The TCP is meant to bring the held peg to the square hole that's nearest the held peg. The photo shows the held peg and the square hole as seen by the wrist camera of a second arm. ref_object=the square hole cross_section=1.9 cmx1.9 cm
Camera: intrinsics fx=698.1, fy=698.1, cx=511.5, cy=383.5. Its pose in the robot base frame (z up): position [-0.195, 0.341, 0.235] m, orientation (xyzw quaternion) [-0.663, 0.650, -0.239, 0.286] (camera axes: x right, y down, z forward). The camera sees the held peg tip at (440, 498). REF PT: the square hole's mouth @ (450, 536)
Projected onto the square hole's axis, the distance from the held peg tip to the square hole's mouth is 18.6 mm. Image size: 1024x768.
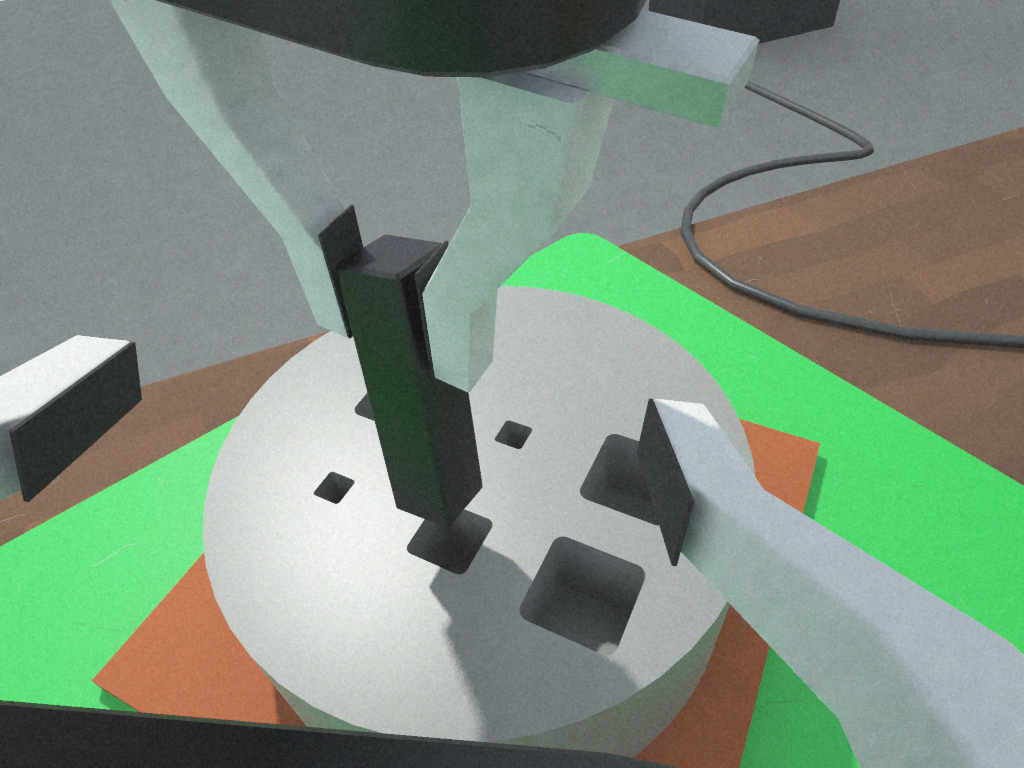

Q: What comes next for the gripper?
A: Swing the held peg's upper end 12° towards the camera, pivoting on its tip. Roll it 3° counterclockwise, as seen from its upper end. Then push it straight in.
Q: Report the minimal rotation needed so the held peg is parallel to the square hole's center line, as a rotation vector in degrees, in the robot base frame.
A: [3, -12, 0]
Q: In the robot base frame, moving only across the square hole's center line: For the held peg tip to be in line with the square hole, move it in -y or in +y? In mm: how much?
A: -y, 0.3 mm
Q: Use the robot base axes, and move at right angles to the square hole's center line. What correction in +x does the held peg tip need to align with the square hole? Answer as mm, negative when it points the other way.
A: 0.1
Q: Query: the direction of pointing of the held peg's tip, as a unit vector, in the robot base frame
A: [-0.21, -0.04, -0.98]
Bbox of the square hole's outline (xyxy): [403, 498, 495, 577]
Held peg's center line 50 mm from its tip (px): (407, 333)
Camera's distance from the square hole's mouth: 20.1 cm
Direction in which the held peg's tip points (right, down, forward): [0.09, 0.82, 0.56]
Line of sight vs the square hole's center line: 32°
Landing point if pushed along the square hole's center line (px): (448, 536)
